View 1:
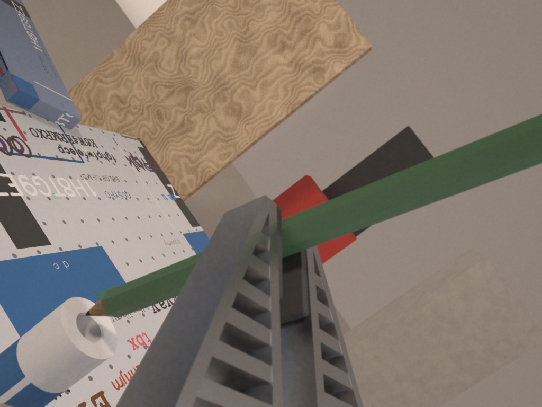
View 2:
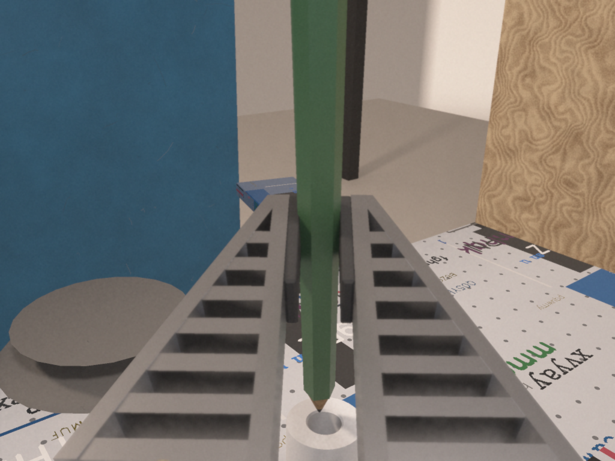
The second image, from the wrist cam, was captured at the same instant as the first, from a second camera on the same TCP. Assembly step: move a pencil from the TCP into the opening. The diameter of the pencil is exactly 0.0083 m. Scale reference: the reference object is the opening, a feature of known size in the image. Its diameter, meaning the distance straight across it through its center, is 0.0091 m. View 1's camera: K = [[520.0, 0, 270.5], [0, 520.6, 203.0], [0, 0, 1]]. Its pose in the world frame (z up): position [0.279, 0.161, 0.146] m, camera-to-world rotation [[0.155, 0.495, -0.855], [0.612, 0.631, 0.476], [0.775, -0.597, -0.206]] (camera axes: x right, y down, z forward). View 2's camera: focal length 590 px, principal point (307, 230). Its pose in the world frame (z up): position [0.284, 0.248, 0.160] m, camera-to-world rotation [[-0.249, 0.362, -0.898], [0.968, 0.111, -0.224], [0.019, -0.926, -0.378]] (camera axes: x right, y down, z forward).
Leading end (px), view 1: (86, 314)
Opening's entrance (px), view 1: (90, 327)
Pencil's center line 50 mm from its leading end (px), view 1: (217, 263)
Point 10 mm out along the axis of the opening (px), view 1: (114, 307)
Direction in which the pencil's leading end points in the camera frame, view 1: [-0.81, 0.35, 0.46]
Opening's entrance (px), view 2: (324, 421)
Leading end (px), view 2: (319, 410)
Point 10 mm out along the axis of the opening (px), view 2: (325, 390)
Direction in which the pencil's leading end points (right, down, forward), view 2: [0.01, 0.73, 0.68]
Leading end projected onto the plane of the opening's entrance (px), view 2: (319, 411)
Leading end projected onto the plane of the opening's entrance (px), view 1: (85, 314)

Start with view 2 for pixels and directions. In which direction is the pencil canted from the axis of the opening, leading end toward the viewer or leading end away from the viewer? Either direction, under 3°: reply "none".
Away

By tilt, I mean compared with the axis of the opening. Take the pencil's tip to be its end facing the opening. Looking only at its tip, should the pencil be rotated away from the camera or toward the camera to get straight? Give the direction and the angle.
Toward the camera, 21°

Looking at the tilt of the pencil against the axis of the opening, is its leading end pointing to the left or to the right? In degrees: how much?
Right, 1°

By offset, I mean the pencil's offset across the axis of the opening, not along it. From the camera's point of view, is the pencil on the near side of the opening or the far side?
The far side.

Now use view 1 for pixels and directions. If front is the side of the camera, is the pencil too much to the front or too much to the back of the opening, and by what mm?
Too much to the back, 2.1 mm.

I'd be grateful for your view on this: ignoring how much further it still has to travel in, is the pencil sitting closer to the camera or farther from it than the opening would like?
farther

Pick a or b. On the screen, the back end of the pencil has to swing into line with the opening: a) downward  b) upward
b
